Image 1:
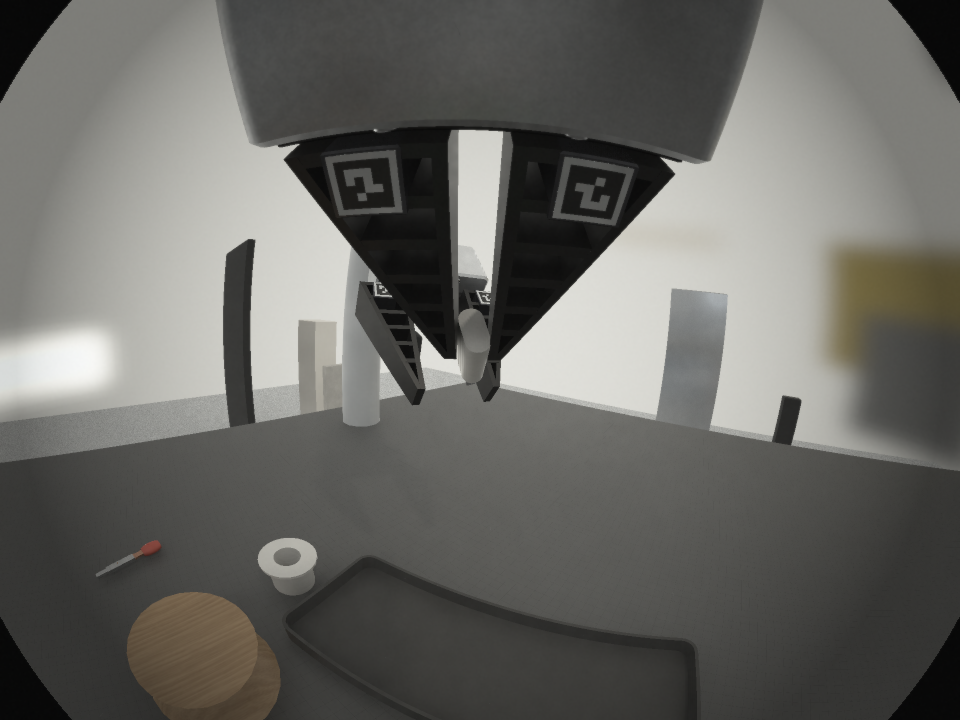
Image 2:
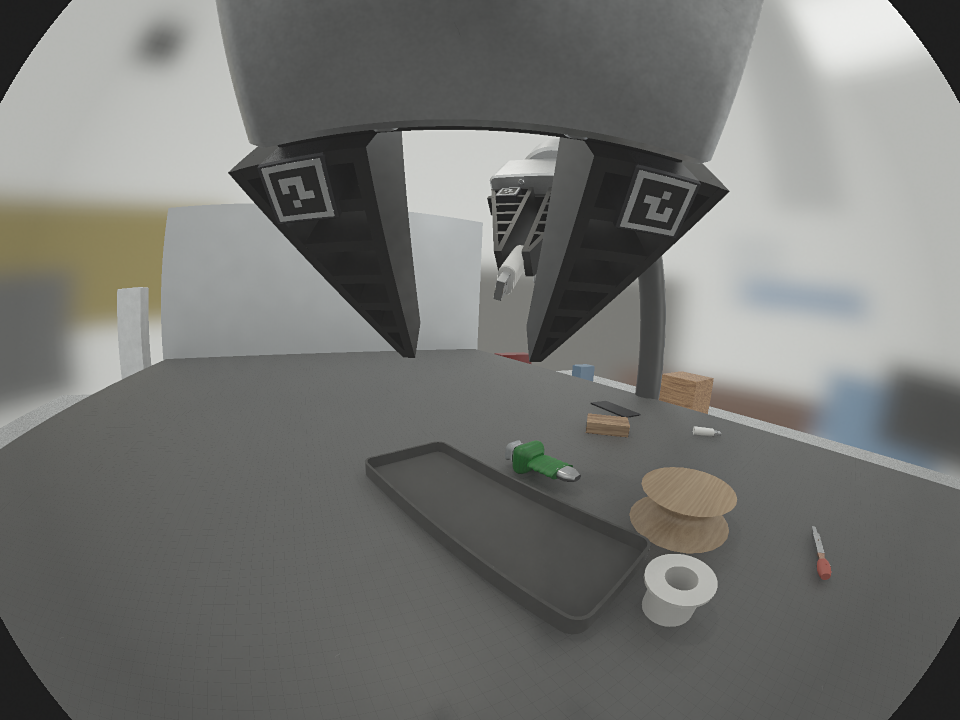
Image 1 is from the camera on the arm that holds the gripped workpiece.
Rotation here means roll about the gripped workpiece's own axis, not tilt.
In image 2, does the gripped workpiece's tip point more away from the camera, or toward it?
Toward
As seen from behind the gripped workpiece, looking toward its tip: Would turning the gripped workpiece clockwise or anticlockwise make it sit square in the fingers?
Clockwise
